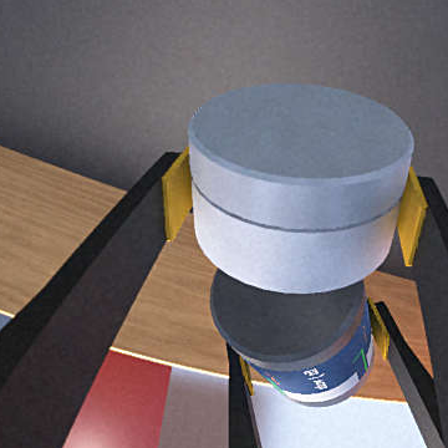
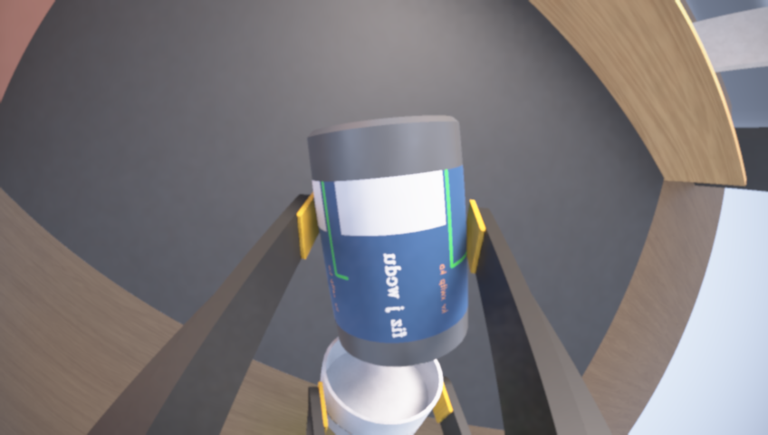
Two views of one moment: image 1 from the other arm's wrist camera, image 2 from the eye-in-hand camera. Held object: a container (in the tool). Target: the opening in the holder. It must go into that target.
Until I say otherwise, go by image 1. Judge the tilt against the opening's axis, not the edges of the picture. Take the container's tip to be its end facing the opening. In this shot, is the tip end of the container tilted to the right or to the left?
It's tilted to the left.

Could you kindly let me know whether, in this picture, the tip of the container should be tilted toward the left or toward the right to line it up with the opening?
The tip should be tilted toward the right.

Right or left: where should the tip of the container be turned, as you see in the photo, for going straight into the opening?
right

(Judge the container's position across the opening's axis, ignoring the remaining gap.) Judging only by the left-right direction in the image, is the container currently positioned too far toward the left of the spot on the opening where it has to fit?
Yes

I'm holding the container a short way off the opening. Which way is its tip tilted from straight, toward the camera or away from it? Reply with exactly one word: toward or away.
toward

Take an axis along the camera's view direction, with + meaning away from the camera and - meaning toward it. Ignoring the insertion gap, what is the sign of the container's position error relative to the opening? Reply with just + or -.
+

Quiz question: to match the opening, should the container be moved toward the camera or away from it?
Toward it
